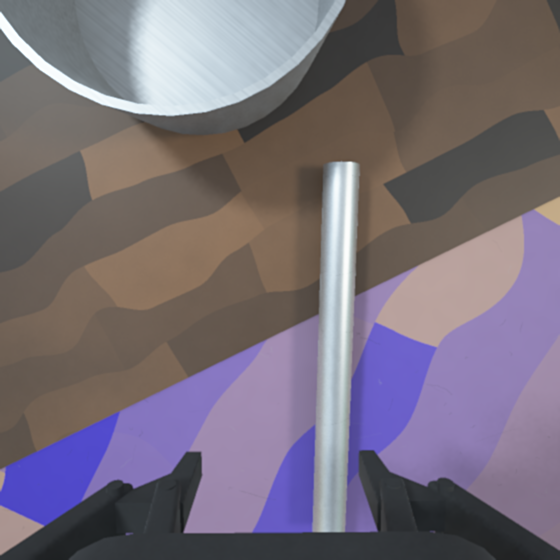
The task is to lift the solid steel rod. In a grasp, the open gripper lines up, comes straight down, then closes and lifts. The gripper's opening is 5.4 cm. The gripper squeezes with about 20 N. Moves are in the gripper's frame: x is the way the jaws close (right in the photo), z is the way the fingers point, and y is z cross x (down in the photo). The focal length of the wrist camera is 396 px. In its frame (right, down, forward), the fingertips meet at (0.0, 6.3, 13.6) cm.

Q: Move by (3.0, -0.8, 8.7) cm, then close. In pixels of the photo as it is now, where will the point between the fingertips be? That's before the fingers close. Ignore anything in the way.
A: (333, 360)

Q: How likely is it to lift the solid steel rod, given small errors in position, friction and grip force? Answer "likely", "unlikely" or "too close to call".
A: too close to call

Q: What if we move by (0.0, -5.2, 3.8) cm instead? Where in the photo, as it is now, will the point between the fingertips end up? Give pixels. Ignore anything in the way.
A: (279, 298)

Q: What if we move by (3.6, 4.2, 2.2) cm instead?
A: (367, 528)

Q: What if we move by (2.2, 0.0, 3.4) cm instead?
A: (330, 418)

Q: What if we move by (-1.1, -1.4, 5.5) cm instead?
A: (256, 370)
